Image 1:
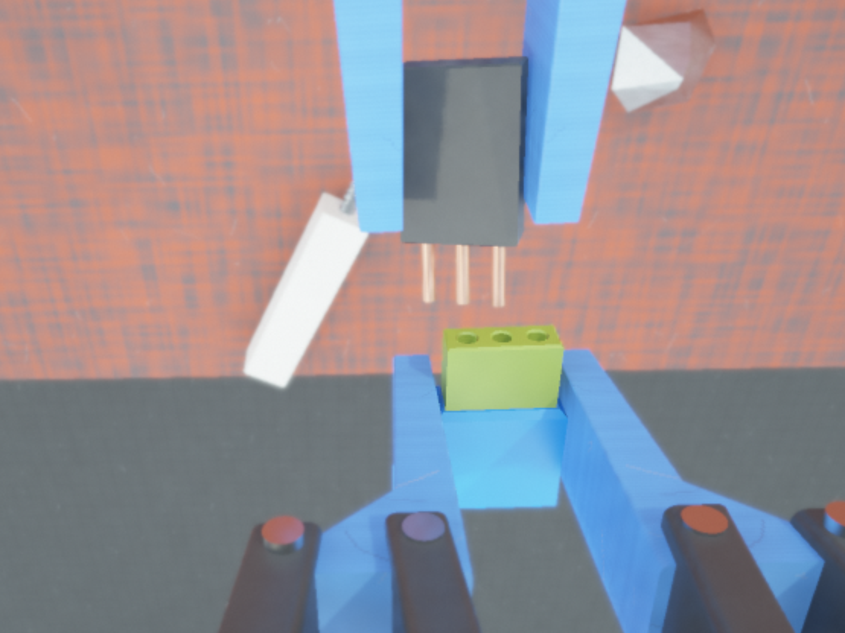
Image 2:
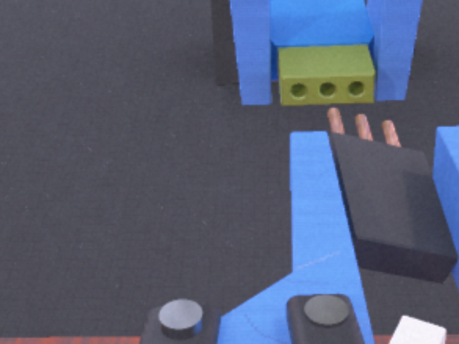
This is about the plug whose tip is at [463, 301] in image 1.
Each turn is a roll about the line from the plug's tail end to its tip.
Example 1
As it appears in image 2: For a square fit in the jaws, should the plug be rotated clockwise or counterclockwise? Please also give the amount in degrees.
20° counterclockwise
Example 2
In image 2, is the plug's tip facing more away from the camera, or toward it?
away
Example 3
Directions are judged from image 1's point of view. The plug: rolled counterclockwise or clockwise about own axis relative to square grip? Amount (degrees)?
20° clockwise
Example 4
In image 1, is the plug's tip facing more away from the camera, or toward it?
away
